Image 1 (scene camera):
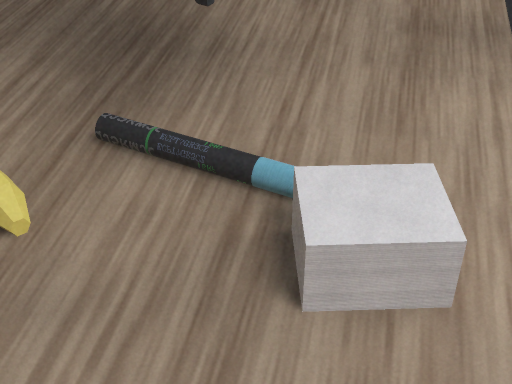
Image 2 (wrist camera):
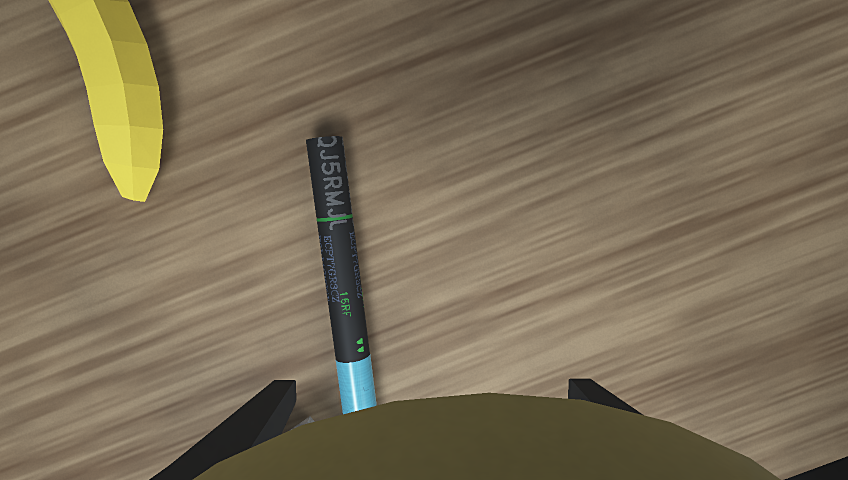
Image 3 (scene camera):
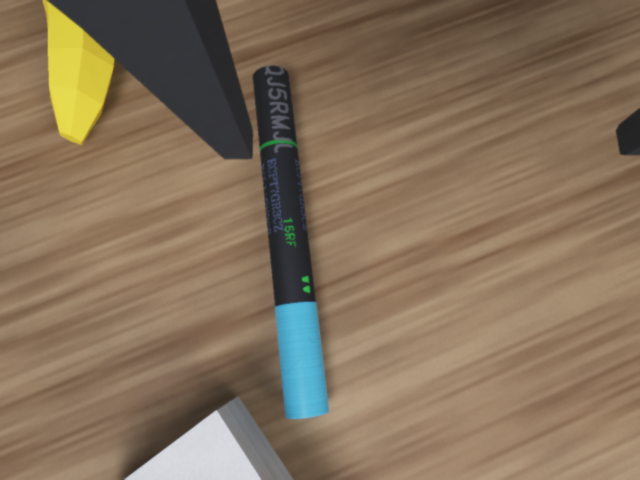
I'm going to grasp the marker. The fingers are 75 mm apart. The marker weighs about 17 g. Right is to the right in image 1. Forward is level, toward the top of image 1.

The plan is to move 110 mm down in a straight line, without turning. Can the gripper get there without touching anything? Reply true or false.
false
